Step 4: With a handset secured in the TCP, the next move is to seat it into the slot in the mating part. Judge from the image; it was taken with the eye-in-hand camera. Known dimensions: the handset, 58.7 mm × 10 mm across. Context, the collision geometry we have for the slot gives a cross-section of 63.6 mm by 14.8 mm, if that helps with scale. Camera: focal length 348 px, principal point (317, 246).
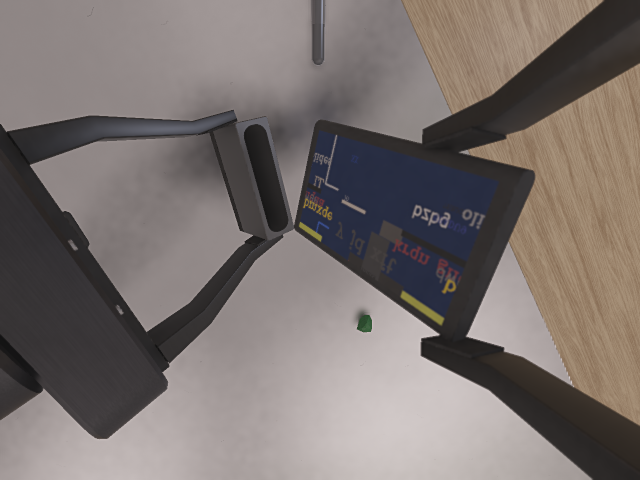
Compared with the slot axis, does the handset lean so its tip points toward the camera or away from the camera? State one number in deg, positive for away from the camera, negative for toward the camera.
1
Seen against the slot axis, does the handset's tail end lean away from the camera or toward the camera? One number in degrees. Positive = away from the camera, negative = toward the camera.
-1
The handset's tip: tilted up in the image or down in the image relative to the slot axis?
Up
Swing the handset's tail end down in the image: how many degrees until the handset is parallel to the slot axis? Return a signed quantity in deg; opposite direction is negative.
-13
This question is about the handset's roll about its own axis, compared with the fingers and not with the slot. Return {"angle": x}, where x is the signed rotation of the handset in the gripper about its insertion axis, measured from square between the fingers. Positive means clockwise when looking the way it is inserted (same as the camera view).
{"angle": -2}
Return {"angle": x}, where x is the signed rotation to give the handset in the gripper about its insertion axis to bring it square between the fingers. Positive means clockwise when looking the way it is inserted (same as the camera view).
{"angle": 2}
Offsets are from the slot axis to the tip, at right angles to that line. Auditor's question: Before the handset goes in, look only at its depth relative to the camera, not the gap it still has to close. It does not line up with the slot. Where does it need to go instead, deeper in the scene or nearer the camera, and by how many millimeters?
Nearer the camera, 5.6 mm
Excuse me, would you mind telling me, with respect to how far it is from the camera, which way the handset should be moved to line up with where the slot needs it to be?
Nearer the camera
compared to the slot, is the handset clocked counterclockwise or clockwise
clockwise
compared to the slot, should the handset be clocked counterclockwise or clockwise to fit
counterclockwise
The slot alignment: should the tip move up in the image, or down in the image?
Down
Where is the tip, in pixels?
(311, 178)
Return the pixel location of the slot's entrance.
(267, 180)
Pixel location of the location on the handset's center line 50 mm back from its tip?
(377, 210)
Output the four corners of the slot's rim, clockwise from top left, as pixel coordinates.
(241, 127), (264, 122), (290, 226), (270, 235)
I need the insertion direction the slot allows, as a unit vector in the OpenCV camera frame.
[-0.61, -0.18, 0.77]
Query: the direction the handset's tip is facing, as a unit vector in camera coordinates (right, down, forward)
[-0.56, -0.40, 0.73]
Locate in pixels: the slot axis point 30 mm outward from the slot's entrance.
(296, 182)
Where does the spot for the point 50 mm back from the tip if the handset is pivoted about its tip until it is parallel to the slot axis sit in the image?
(384, 182)
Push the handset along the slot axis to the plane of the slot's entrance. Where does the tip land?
(276, 177)
